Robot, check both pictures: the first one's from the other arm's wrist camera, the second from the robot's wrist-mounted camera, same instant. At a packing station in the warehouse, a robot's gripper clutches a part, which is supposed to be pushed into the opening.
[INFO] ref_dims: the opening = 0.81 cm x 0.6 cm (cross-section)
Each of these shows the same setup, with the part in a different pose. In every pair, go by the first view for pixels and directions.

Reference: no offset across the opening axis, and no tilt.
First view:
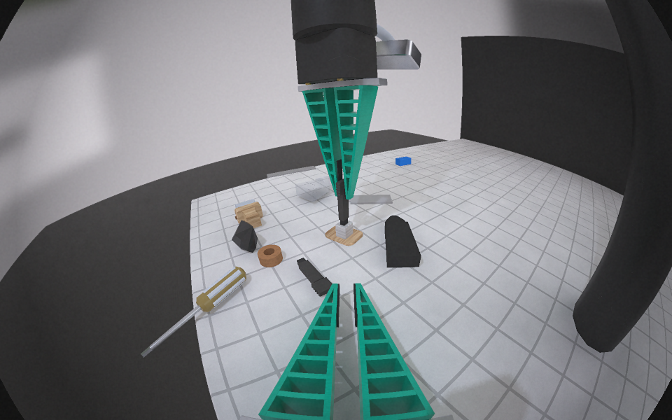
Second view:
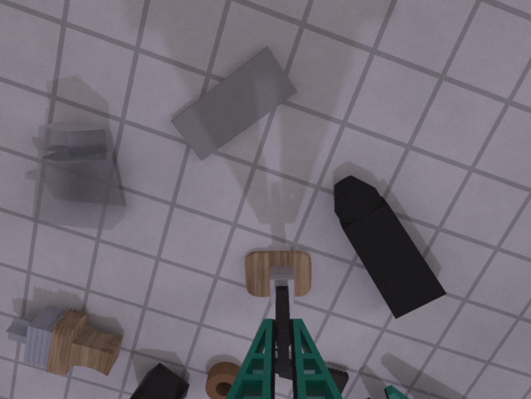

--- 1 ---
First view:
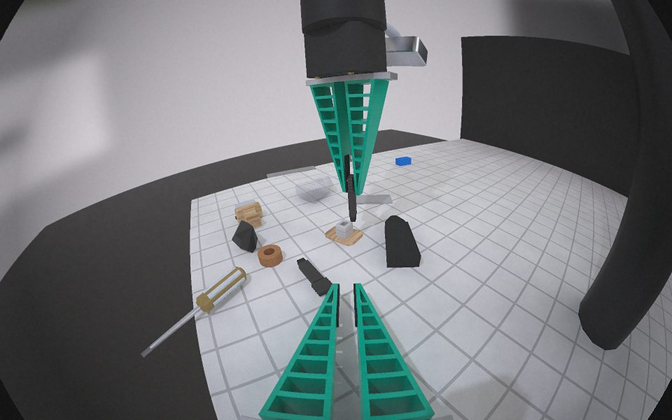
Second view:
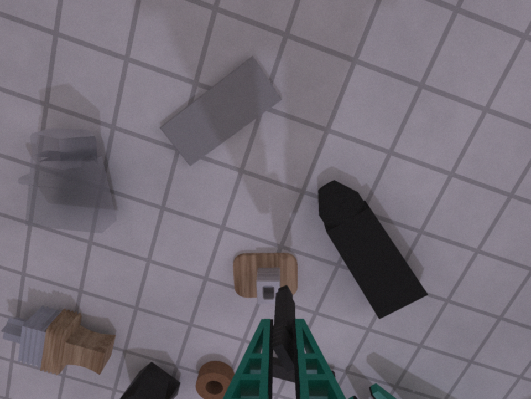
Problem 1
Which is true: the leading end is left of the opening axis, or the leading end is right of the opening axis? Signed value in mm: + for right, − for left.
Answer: 10
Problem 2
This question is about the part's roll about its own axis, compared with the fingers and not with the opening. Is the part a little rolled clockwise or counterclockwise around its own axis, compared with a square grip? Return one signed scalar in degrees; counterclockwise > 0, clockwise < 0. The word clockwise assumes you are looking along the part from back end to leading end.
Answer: 25
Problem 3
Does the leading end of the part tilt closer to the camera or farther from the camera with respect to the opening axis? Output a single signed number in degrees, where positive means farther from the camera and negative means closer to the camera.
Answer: -1

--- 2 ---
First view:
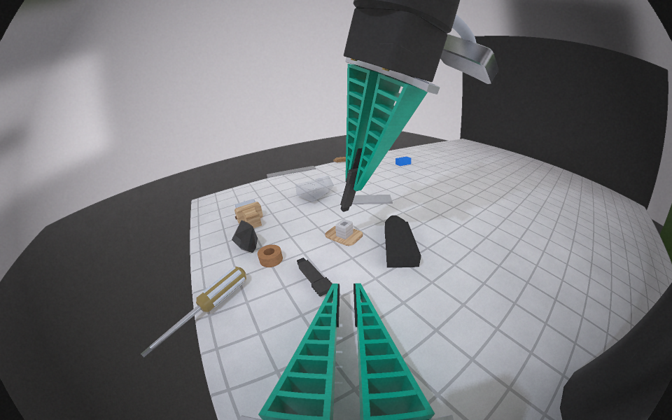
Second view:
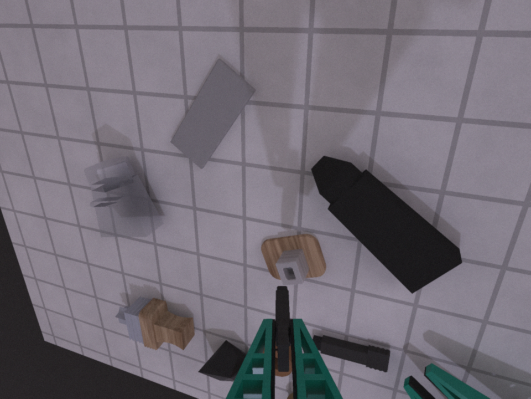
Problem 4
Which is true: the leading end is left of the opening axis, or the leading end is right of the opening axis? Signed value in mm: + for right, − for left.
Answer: 1
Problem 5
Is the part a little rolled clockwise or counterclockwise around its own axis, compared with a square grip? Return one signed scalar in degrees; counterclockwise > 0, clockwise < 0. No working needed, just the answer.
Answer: 0
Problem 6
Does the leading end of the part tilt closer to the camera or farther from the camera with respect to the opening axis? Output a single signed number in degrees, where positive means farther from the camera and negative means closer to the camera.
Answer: 13

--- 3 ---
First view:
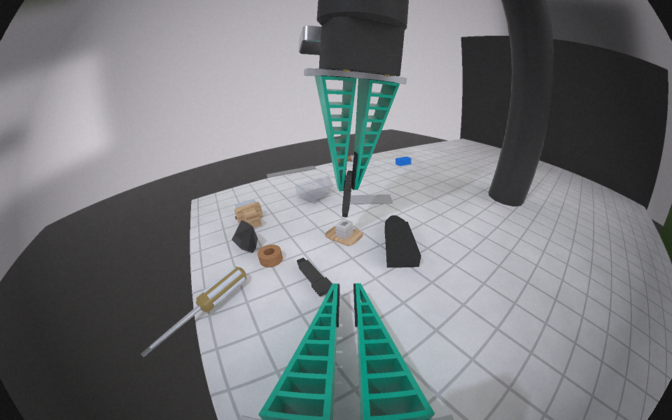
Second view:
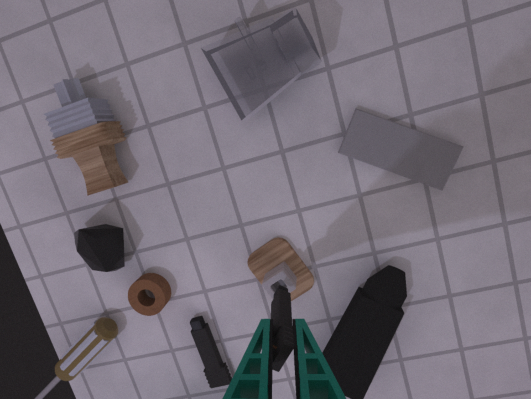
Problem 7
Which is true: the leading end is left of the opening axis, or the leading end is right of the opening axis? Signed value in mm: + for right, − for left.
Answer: 1
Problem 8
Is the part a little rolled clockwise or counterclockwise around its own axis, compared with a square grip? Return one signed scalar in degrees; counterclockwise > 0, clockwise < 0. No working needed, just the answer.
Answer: -27
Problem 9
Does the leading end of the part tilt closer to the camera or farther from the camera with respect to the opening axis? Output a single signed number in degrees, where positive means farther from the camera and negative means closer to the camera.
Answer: 5

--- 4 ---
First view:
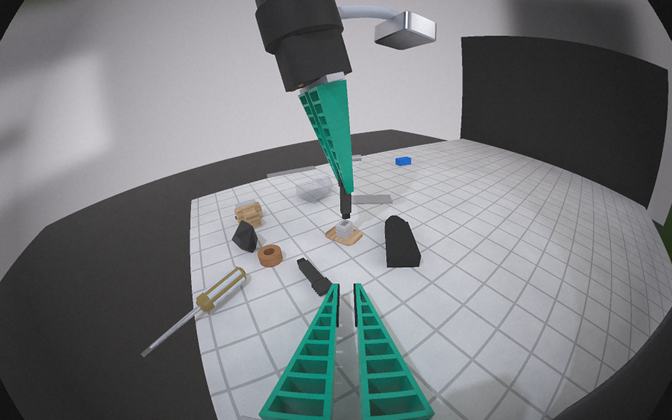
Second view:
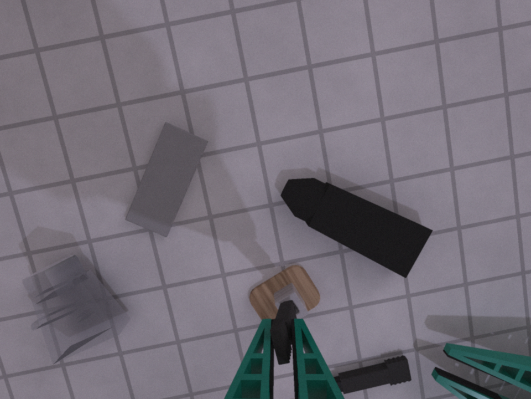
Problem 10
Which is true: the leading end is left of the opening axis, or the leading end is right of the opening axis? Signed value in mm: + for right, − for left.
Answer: 2
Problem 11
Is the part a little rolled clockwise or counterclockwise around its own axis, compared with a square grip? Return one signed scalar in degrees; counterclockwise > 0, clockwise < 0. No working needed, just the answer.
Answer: 13
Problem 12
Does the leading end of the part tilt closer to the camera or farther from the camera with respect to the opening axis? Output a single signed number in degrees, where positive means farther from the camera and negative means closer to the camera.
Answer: -12
